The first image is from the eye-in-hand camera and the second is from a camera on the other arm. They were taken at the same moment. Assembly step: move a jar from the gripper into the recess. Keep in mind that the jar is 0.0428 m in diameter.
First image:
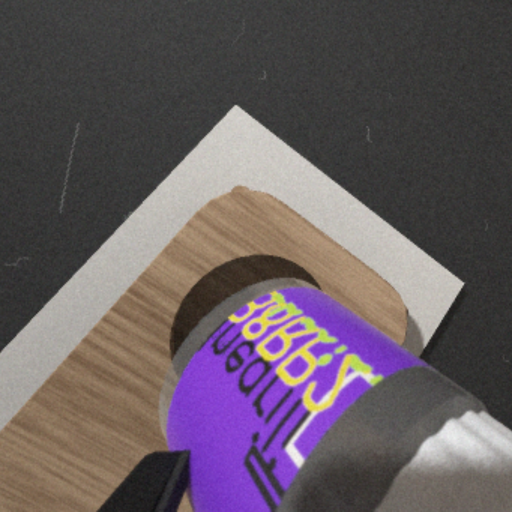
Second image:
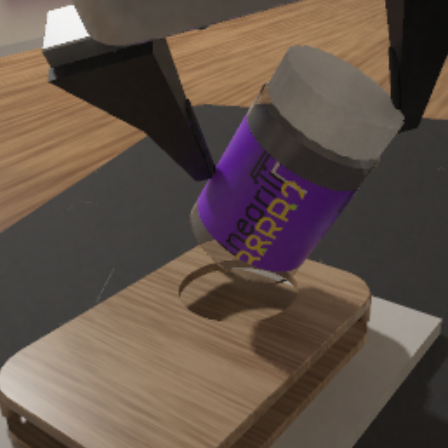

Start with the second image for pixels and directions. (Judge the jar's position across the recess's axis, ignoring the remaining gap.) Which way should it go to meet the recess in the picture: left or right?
Left
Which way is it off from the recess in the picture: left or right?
Right
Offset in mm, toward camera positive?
0.7 mm
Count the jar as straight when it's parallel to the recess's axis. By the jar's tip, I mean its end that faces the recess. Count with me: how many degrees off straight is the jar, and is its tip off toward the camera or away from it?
12.9 degrees, away from the camera.
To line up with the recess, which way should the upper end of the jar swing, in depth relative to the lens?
Away from the lens
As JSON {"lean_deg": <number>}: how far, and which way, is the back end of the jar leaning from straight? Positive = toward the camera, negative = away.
{"lean_deg": 12.9}
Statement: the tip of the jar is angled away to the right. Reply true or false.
false
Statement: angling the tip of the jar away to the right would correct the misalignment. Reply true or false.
true
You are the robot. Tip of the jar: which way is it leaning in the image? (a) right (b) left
b
